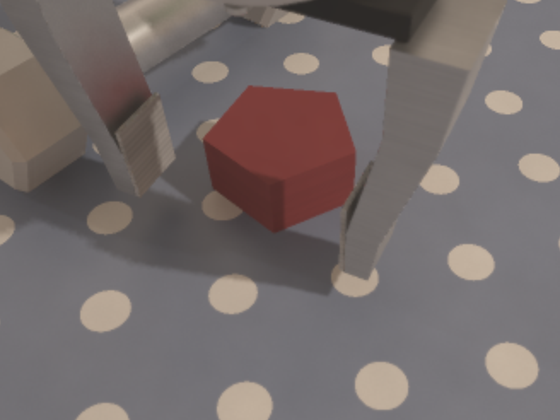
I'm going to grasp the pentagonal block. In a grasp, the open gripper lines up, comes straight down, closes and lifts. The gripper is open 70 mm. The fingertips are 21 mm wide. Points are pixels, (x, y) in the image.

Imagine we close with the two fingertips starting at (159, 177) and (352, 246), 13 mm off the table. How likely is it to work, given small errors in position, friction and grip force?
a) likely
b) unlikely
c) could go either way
b
